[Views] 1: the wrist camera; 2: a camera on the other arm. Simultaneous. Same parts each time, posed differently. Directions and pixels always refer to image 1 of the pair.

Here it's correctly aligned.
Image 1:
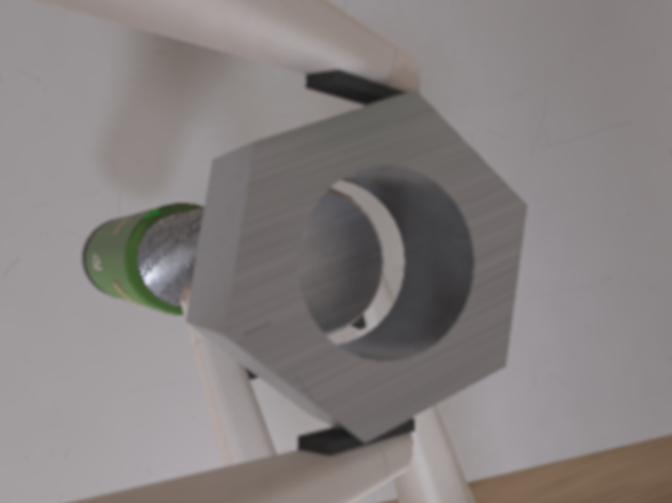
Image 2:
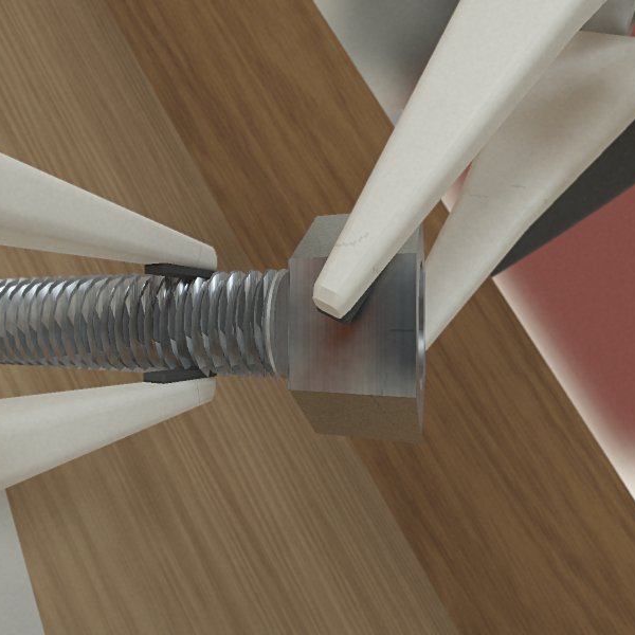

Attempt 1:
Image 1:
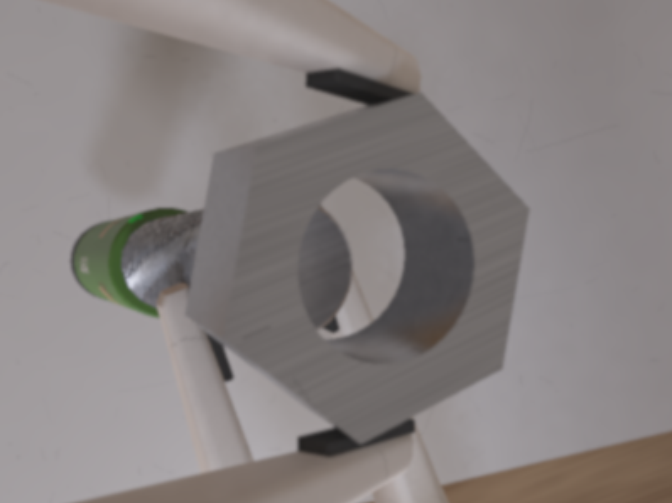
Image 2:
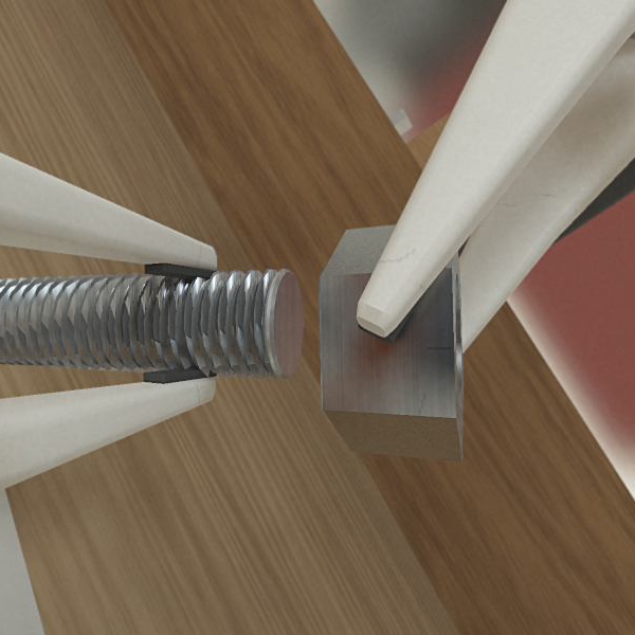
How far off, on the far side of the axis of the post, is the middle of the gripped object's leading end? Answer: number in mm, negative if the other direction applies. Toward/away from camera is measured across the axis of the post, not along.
2.1
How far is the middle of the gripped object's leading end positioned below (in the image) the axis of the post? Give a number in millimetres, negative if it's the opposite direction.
-1.6
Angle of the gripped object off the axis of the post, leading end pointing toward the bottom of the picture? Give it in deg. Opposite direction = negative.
-4

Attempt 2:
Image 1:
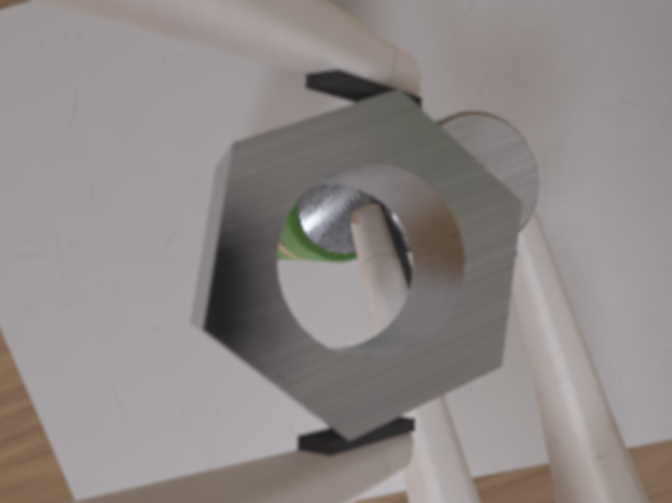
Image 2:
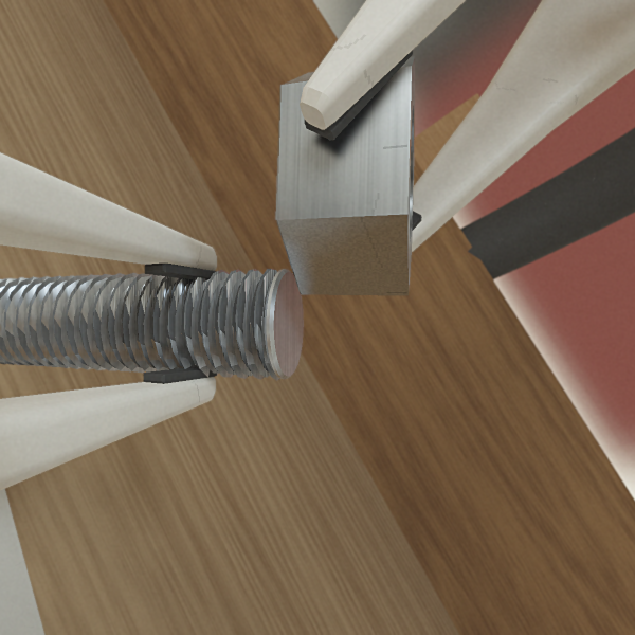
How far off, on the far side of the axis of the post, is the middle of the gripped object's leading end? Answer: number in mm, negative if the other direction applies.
-21.9
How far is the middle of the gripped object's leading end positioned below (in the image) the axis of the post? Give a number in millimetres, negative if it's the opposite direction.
8.9
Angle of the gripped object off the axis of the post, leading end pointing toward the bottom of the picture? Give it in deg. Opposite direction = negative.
3
